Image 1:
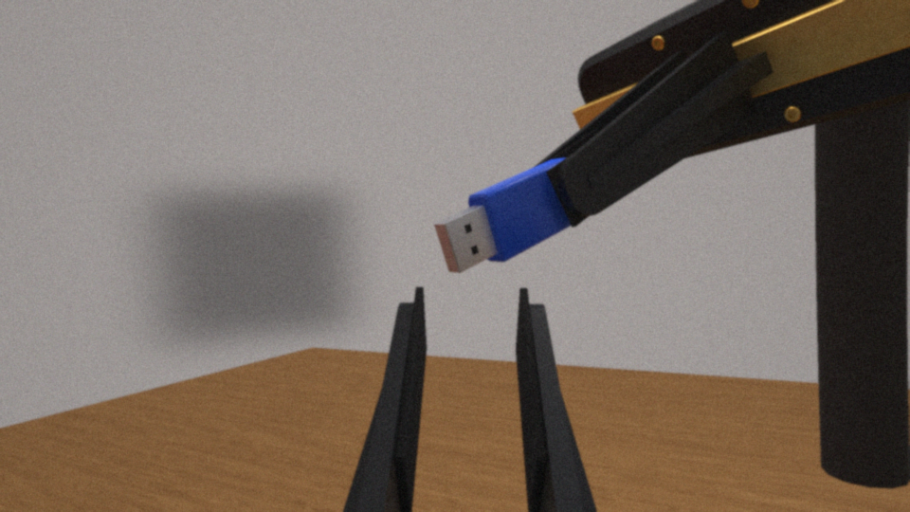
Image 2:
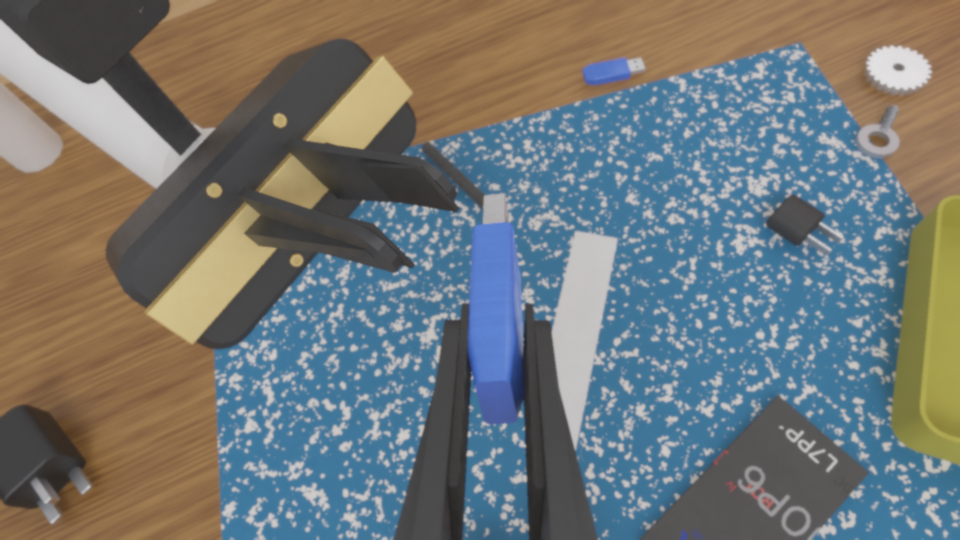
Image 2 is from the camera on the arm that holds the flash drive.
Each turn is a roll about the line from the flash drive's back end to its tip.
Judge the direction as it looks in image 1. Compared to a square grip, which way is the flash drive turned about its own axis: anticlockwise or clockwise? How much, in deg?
Clockwise, 8°

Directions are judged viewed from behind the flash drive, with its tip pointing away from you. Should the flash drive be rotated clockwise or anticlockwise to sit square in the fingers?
Clockwise

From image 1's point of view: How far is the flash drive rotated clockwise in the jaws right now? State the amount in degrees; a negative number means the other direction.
8
